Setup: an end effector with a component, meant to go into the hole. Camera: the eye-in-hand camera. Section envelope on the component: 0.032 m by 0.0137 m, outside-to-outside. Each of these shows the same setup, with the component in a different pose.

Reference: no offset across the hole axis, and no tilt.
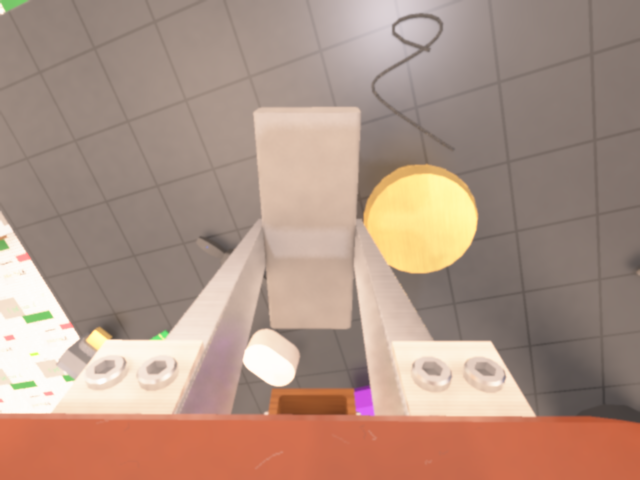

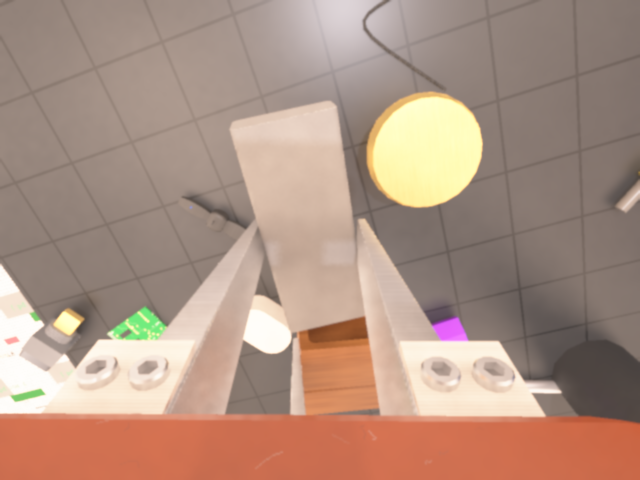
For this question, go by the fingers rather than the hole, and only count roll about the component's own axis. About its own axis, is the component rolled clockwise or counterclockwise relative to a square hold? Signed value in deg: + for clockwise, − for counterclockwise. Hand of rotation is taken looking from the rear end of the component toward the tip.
-8

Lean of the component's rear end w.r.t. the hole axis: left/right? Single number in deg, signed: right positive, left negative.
-10

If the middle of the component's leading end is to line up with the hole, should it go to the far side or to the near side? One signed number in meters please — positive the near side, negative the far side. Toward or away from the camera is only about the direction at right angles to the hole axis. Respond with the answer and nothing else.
-0.007
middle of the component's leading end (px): (326, 313)
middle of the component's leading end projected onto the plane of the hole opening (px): (325, 338)
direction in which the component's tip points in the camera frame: [0.18, 0.84, 0.51]
